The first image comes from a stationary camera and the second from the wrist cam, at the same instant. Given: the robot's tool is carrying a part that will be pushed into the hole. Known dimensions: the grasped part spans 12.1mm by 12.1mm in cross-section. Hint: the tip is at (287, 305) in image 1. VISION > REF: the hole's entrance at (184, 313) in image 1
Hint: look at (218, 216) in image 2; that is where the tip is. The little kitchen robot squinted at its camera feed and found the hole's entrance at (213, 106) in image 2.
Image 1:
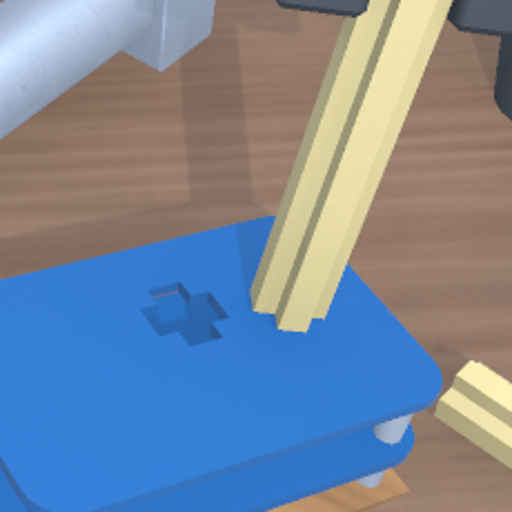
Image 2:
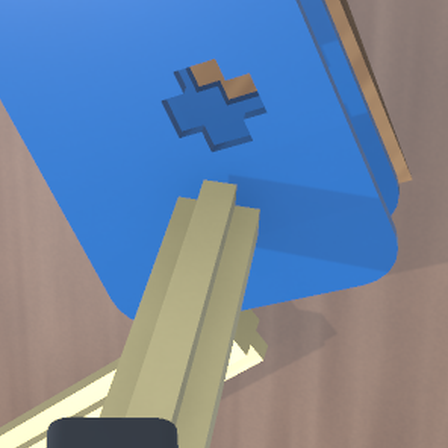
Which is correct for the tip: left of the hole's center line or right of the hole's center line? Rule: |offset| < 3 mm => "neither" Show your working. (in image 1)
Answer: Tip at (287, 305), hole at (184, 313)
Gap along the axis ≈ 2.4 mm
Pushed straight in, it lands at (283, 315)
Its miss has a component of 93.7 px right
Scale that way ≈ 6.06 px/mm
Offset = 93.7 / 6.06 = 15.5 mm
Answer: right

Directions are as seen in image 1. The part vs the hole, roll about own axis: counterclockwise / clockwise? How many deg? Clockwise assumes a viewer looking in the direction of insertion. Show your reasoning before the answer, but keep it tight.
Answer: Across its tip, its midline runs from (251, 301) to (322, 308)
Matched to the hole, that would run from (257, 313) to (316, 297)
So it's rolled about 27° clockwise
Answer: clockwise, 27°

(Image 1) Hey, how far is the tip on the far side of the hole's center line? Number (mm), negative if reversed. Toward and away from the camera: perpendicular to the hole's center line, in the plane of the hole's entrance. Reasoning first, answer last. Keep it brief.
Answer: Image 1: tip at (287, 305), hole at (184, 313)
Image 2: tip at (218, 216), hole at (213, 106)
Let g be the gap along the axis, d the offset away from image 1's camera, and s the offset to the right in image 1
s ≈ 15.5 mm
In image 1 it looks 6.3 mm out along the axis: 0.74 g + 0.67 d - 0.03 s = 6.3
In image 2 it looks 5.9 mm across the axis (right is positive): 1.0 d - 0.1 s = 5.9
Solving: g = 2.4 mm, d = 7.4 mm
Answer: +7.4

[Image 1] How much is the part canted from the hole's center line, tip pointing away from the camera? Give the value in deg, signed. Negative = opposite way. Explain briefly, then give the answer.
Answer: Tip at (287, 305)
50 mm back along its center line: (379, 57)
If it were straight, that would be at (379, 56)
The difference has a component of 0.8 px toward the camera
At about 3.62 px/mm, that's 0.8 / 3.62 = 0.2 mm
Its tail end leans asin(0.2 / 50) = 0° that way
Answer: 0

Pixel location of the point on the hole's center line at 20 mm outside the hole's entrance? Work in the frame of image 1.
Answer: (212, 222)

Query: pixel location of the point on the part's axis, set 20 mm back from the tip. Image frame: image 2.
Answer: (192, 303)

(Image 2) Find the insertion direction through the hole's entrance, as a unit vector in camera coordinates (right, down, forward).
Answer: [0.25, -0.47, 0.85]

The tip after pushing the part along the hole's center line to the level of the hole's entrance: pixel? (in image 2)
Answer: (220, 207)
